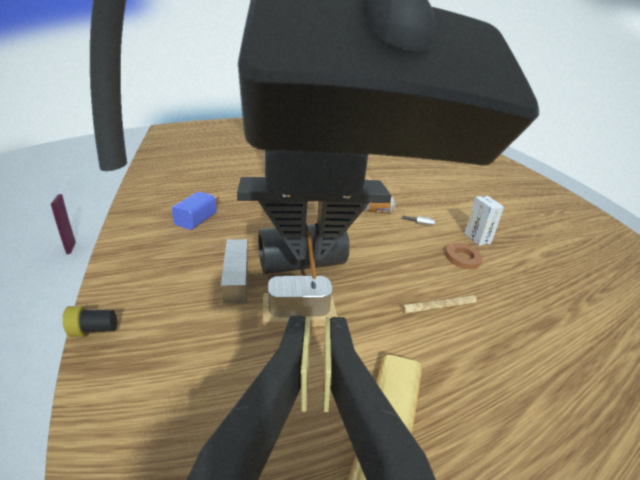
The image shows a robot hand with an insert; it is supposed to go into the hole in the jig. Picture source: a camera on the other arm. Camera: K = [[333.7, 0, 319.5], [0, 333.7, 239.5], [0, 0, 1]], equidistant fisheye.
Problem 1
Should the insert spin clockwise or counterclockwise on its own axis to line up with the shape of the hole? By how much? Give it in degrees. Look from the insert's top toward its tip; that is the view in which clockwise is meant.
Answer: Unclear from this view: probably between 18° clockwise and 17° counterclockwise. A closer look or another angle would help.

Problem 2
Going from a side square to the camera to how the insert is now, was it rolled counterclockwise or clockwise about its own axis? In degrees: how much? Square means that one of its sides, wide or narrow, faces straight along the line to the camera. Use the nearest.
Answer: Can't tell exactly from this view: somewhere between 24° clockwise and 11° counterclockwise. A closer look or another angle would help.

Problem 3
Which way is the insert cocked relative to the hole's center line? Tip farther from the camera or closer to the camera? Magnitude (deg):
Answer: farther, 5°

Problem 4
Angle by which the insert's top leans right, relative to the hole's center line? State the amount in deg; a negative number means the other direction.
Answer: -9

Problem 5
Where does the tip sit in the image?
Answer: [314, 276]

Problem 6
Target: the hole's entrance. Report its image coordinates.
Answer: [313, 285]

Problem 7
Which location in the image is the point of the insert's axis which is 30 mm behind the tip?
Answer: [309, 242]

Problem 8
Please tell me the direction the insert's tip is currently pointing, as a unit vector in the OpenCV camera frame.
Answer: [0.09, 0.80, 0.59]

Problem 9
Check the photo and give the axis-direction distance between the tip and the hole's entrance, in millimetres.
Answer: 8 mm

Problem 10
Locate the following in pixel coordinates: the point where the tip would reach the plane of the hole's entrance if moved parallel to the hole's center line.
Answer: [313, 285]
